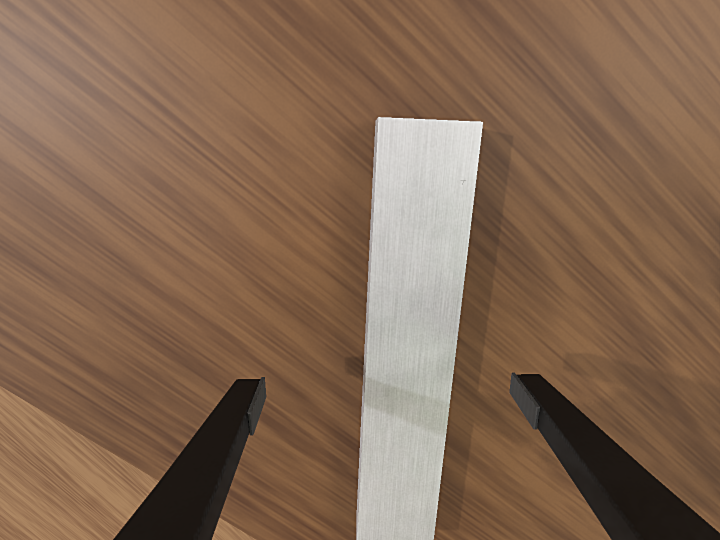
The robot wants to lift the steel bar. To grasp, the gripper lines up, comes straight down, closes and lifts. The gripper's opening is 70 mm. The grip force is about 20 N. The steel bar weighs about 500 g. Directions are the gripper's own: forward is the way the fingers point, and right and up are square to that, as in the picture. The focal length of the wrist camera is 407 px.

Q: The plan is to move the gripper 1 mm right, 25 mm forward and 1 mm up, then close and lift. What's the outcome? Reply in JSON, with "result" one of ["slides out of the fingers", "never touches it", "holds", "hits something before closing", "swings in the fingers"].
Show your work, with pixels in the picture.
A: Open fingertips: (282, 342) and (485, 339)
Their height above the table: 6 mm
Way in: clear.
The fingers overlap it by 8 mm from their tips.
Width at the pads: 28 mm
Once gripped, the pads press on it head-on.
Weight: about 500 g
Center of mass: (407, 359), 7 mm horizontally from the middle of where it's gripped
The pads can hold that.
Answer: {"result": "holds"}

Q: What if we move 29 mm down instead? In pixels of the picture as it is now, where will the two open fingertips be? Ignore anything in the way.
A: (272, 471) and (500, 466)

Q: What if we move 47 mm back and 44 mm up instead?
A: (178, 296) and (659, 290)

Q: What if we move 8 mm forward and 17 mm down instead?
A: (274, 421) and (495, 417)

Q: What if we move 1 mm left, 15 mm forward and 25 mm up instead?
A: (266, 285) and (496, 282)
